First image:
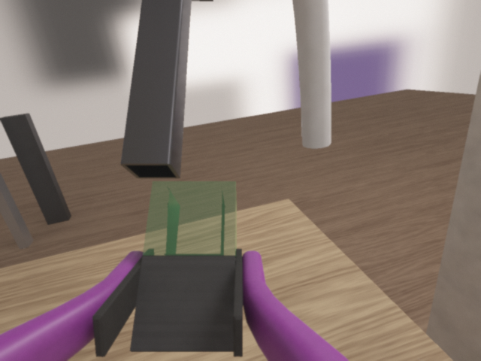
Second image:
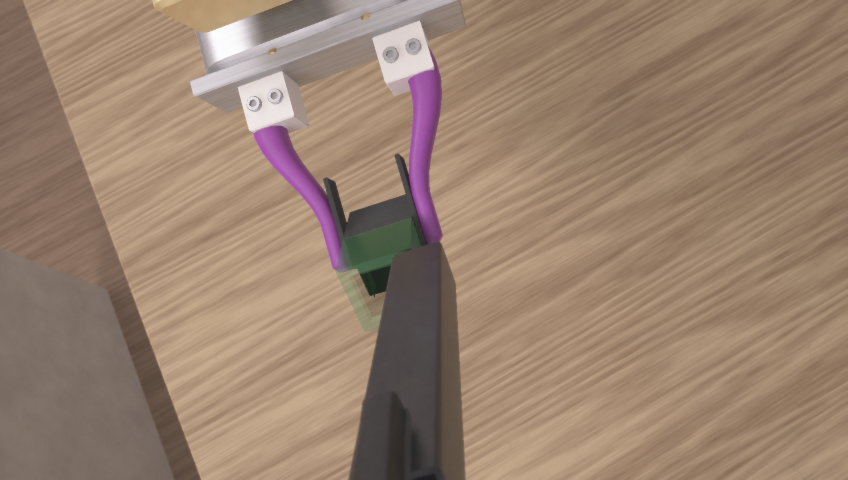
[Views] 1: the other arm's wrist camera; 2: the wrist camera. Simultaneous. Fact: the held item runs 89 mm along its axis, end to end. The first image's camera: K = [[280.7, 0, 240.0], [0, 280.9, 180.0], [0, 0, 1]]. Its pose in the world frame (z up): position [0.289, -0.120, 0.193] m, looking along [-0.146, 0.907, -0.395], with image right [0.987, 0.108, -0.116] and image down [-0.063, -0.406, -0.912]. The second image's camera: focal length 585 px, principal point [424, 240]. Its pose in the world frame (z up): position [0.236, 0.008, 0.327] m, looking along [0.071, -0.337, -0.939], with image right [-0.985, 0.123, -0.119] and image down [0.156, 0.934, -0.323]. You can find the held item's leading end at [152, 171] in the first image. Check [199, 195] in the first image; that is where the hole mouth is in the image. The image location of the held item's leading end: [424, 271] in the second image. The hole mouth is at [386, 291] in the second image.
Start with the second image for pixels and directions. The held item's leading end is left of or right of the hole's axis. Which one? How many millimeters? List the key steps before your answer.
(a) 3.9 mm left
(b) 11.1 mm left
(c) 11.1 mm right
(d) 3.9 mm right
Tip at [424, 271], hole at [386, 291]
Gap along the axis ≈ 5.7 mm
Pushed straight in, it lands at [424, 261]
Its miss has a component of 36.3 px right
Scale that way ≈ 3.28 px/mm
Offset = 36.3 / 3.28 = 11.1 mm
=> c
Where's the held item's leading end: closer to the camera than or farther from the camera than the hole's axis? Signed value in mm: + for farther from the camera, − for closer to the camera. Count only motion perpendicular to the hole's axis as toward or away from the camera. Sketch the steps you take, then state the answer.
The second image: tip at [424, 271], hole at [386, 291]
The first image: tip at [152, 171], hole at [199, 195]
Let g be the gap along the axis, d the offset away from the second image's camera, and s the offset to the right in the second image
s ≈ 11.1 mm
In the second image it looks -6.9 mm out along the axis: 0.54 g + 0.84 d - 0.05 s = -6.9
In the first image it looks 6.8 mm out along the axis: 0.94 g - 0.29 d - 0.17 s = 6.8
Solving: g = 5.8 mm, d = -11.3 mm
=> -11.3
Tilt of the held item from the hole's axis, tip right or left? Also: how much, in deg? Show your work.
Tip at [424, 271]
50 mm back along its center line: [417, 367]
If it were straight, that would be at [426, 388]
The difference has a component of 10.0 px left
At about 4.66 px/mm, that's 10.0 / 4.66 = 2.1 mm
Its tail end leans asin(2.1 / 50) = 2° that way, so its tip points right
=> 2° right
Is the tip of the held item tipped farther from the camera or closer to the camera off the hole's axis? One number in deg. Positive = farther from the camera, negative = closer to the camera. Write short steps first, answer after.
If it were straight, the held item would be seen about 31° from end-on
It's seen about 24° from end-on
Its tail end leans 31 - 24 = 7° closer to the camera, so its tip points farther from the camera
=> 7
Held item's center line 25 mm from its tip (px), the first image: [159, 102]
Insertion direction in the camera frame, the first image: [0.00, 0.92, -0.39]
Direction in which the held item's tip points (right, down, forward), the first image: [0.00, 0.96, -0.29]
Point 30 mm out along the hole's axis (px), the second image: [381, 353]
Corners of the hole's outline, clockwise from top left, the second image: [353, 278], [402, 263], [419, 305], [372, 318]
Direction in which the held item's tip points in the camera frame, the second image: [0.03, -0.36, 0.93]
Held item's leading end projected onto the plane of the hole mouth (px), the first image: [150, 188]
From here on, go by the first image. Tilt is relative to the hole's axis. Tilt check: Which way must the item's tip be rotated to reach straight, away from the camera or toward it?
The tip must be rotated 6° toward the camera.
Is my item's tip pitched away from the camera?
Yes.
